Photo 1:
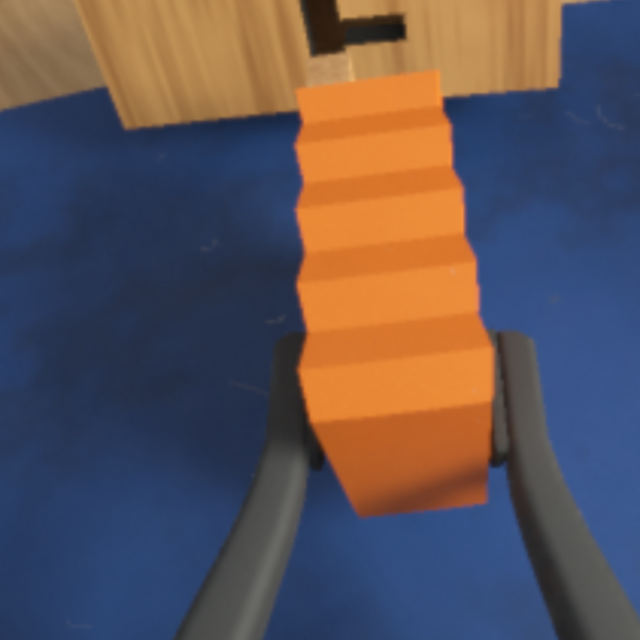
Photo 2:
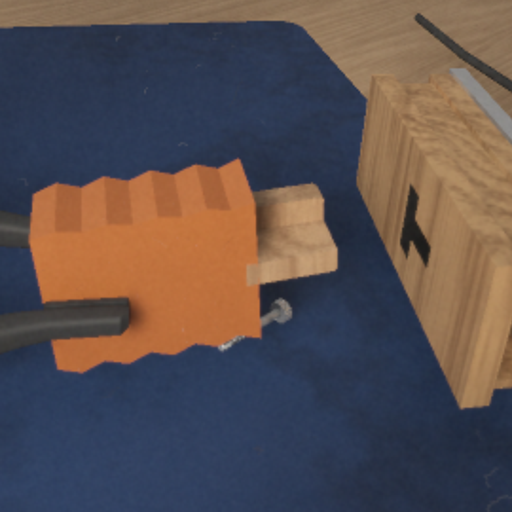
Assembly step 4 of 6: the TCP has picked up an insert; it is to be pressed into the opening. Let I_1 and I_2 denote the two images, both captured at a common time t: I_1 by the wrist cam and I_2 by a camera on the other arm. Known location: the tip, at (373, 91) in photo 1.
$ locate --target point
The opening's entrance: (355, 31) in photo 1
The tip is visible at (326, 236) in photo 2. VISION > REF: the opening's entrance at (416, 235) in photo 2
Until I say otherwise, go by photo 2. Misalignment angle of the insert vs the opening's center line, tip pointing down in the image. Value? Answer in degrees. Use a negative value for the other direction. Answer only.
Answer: -6.7
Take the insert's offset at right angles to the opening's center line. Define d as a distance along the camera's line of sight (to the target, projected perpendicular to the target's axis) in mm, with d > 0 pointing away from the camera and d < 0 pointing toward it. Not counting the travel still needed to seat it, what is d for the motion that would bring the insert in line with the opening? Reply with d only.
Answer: 6.2
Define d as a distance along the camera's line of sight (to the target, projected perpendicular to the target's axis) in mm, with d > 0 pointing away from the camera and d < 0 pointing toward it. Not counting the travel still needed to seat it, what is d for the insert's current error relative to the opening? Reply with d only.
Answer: -6.2
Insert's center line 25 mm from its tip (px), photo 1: (384, 189)
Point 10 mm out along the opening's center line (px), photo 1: (354, 56)
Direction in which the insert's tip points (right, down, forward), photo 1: [-0.07, -0.76, 0.65]
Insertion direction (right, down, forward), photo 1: [0.00, -0.70, 0.71]
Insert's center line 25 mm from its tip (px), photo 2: (238, 250)
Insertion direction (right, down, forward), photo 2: [0.97, -0.01, 0.23]
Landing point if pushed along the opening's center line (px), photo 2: (423, 232)
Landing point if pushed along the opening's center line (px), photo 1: (373, 13)
